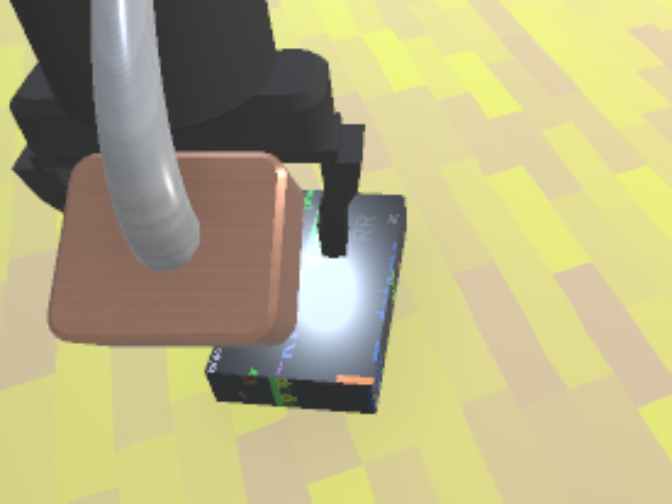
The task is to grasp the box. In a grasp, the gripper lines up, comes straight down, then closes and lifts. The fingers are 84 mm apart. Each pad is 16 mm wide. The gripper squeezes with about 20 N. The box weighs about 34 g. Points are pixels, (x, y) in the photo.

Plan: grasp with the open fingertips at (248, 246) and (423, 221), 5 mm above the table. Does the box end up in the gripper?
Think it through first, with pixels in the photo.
Way in: clear.
The fingers overlap it by 17 mm from their tips.
Width at the pads: 68 mm
Once gripped, the pads press on it about 10° from head-on.
Weight: about 34 g
Center of mass: (319, 289), 39 mm horizontally from the middle of where it's gripped
The pads can hold that.
Answer: Yes.
